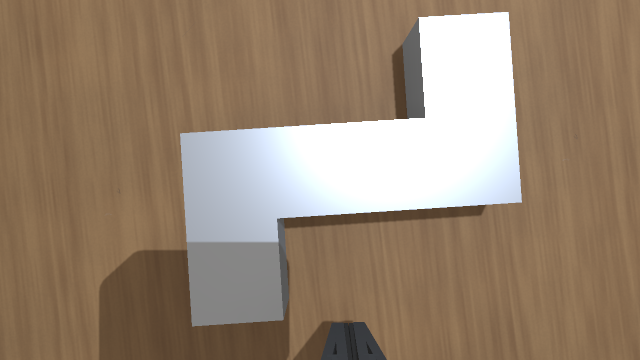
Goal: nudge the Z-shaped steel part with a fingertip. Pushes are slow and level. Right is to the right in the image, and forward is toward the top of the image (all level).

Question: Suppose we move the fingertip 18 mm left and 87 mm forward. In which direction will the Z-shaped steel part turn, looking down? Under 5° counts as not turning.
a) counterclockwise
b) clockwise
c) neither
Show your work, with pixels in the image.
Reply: The push goes from (348, 331) to (297, 86).
In the image, it goes mostly up.
The center of mass is at (348, 169).
The push's line passes left of the center of mass.
Pushing up, left of the center of mass, turns it clockwise.
Answer: b

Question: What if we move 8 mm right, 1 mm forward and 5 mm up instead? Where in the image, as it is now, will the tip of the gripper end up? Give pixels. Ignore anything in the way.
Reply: (372, 335)
